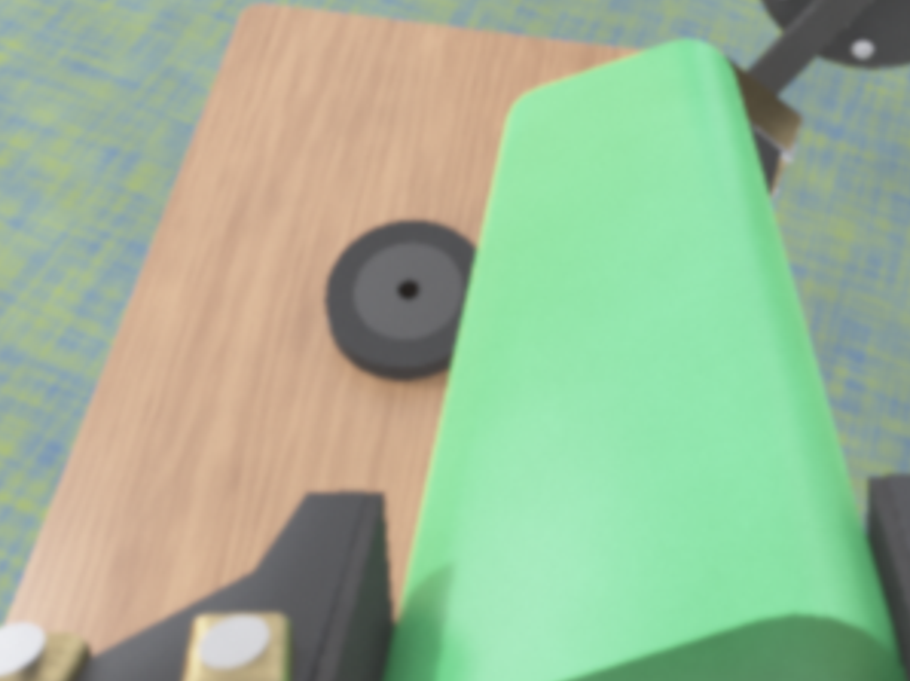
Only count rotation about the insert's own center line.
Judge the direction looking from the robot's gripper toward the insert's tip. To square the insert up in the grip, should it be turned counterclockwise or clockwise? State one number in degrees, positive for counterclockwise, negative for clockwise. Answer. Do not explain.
-18.6
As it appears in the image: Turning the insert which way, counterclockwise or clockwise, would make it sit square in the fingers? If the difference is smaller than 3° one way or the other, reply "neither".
clockwise
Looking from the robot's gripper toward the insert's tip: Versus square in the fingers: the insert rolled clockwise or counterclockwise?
counterclockwise
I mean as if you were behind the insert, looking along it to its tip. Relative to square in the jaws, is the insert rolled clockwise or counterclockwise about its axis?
counterclockwise
